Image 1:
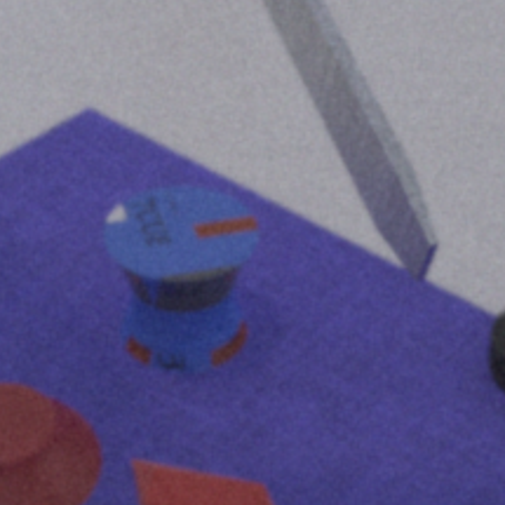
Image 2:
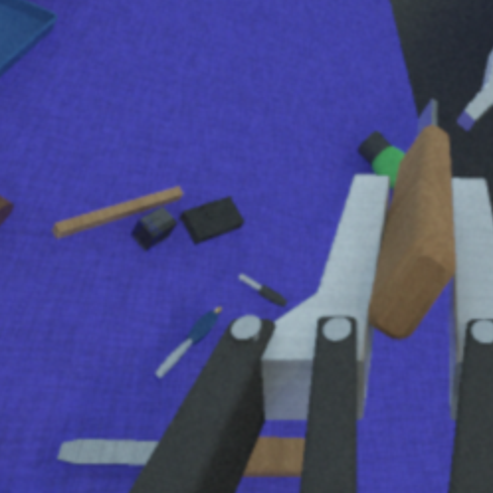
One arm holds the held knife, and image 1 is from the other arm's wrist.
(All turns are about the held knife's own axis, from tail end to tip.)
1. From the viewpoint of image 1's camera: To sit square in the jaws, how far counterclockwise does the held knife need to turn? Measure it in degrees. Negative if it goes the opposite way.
-31.2
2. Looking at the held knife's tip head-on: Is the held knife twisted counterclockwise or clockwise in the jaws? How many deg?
Counterclockwise, 31.2°
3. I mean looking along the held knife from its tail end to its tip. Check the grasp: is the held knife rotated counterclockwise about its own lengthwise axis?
No
